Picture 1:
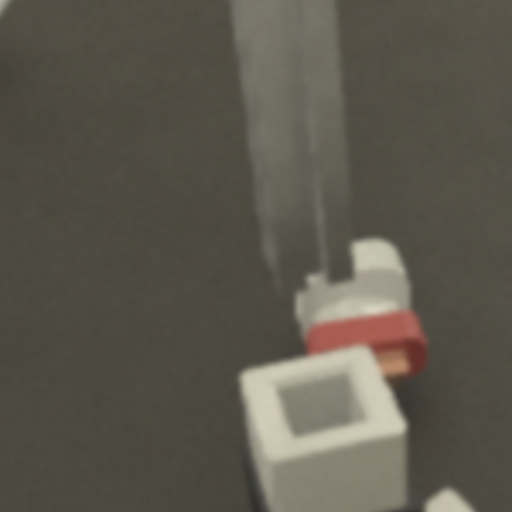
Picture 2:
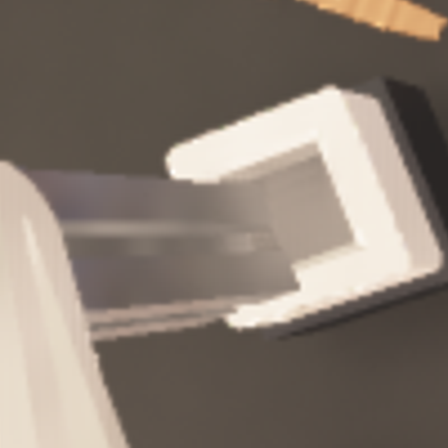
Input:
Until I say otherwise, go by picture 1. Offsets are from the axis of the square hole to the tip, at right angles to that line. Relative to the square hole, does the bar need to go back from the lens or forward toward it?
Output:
Forward toward the lens, 6.7 mm.

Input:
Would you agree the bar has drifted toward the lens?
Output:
No
